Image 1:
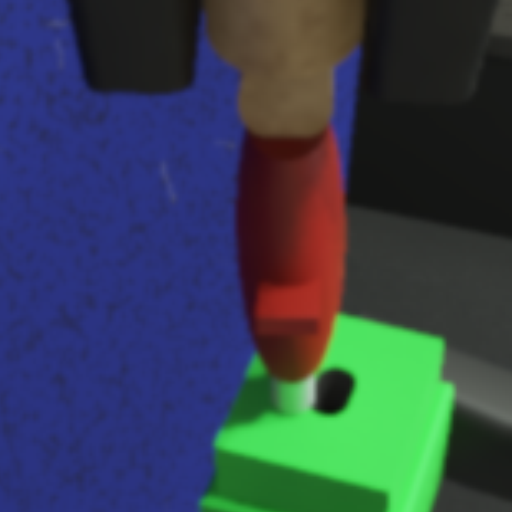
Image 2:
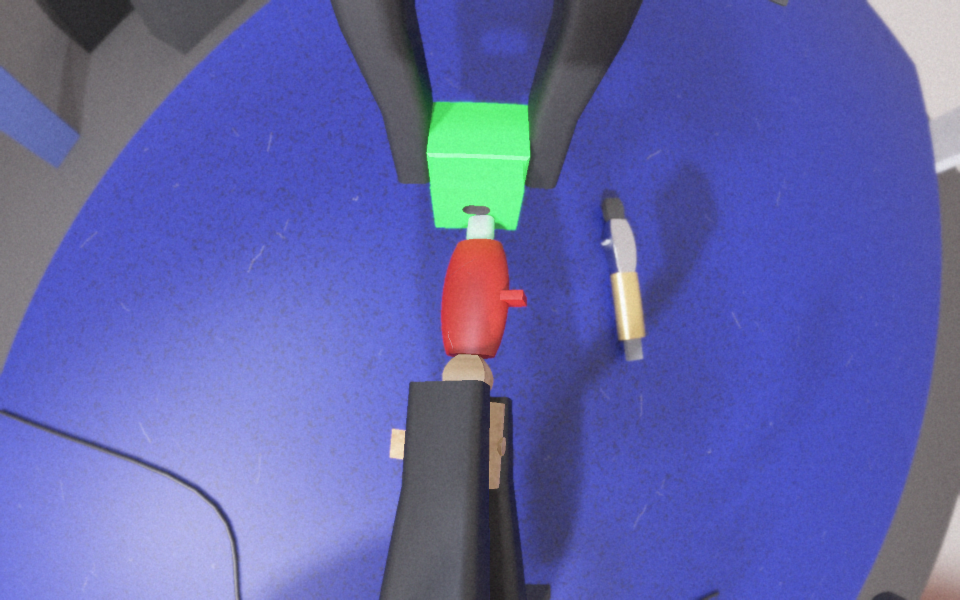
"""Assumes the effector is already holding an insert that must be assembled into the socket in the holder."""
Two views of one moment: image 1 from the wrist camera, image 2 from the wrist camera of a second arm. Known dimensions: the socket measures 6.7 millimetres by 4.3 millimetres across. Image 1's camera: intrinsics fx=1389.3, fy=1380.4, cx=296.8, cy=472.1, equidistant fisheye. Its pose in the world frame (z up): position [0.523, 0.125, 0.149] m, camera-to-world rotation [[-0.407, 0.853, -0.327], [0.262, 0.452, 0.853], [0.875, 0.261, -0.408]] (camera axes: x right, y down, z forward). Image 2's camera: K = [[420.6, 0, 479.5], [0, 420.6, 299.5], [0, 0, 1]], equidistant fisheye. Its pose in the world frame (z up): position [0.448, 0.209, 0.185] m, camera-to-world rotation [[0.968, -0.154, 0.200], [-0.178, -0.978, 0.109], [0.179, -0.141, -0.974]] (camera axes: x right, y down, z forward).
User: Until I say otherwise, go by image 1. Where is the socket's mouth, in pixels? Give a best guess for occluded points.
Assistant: (332, 391)
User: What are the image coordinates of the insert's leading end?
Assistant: (293, 390)
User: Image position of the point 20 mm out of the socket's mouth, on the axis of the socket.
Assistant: (336, 249)
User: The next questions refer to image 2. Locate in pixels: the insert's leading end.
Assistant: (481, 219)
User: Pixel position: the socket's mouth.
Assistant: (476, 210)
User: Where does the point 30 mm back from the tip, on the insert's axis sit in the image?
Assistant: (471, 341)
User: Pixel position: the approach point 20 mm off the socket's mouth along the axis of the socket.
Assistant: (473, 290)
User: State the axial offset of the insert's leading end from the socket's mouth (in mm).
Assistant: 0.3 mm
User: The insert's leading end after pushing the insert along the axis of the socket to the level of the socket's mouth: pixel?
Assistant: (481, 218)
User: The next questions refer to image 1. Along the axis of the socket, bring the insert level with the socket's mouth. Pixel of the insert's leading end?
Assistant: (293, 392)
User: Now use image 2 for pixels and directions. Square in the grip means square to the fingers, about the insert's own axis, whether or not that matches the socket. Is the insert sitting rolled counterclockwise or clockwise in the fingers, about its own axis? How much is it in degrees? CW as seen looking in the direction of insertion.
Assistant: 0°
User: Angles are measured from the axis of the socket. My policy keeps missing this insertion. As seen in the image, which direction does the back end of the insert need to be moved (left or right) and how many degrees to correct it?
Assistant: Right, 3 degrees
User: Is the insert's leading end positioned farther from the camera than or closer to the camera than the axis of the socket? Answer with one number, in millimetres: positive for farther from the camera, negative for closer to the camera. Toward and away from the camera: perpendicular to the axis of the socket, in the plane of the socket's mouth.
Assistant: 3.6
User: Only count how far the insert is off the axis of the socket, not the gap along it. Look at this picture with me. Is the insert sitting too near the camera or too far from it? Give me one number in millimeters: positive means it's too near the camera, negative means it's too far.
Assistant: -3.6 mm
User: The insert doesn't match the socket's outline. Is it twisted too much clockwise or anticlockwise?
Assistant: anticlockwise
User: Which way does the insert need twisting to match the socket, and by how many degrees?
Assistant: Clockwise, 17°
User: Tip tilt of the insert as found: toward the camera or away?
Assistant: As found, the tip is tilted 2° toward the camera.
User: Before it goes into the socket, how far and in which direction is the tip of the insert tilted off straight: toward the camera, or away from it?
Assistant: 2° toward the camera
